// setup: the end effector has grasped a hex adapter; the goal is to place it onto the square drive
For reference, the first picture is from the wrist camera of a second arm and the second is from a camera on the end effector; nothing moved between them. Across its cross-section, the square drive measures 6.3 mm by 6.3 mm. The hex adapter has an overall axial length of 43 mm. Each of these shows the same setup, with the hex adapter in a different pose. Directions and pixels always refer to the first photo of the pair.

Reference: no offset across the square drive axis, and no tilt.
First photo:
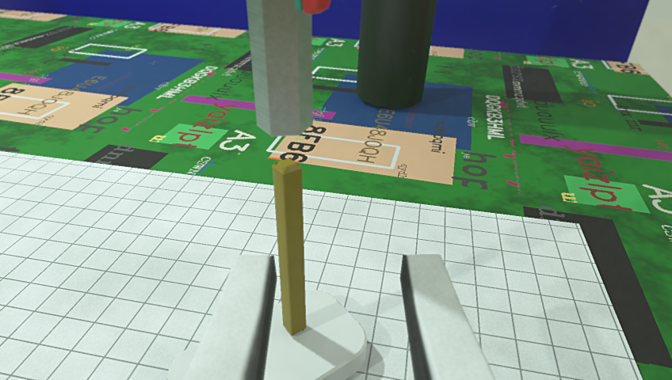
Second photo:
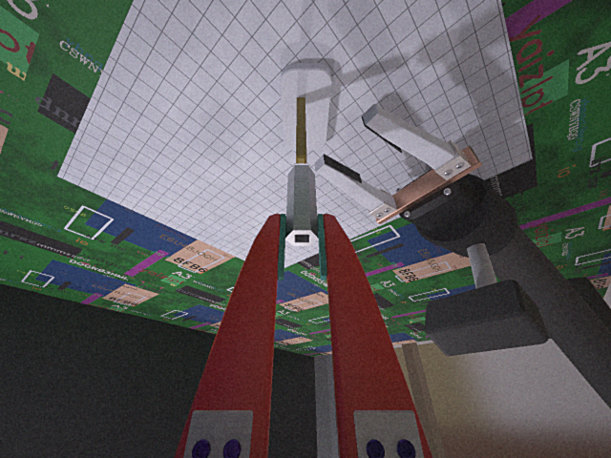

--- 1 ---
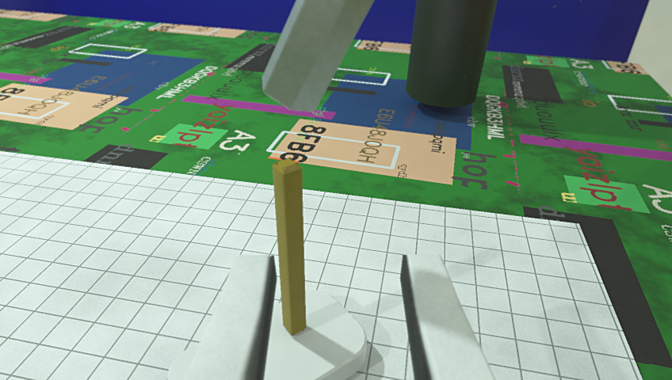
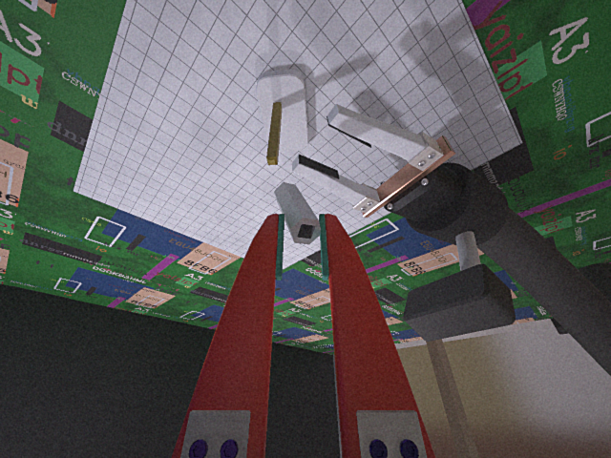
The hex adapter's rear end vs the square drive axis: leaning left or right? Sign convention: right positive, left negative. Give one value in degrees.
26
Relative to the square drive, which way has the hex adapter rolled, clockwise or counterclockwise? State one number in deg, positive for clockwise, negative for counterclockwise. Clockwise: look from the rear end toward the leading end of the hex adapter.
25
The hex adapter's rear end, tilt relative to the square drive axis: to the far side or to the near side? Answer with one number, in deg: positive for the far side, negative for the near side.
-4
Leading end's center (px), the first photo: (287, 95)
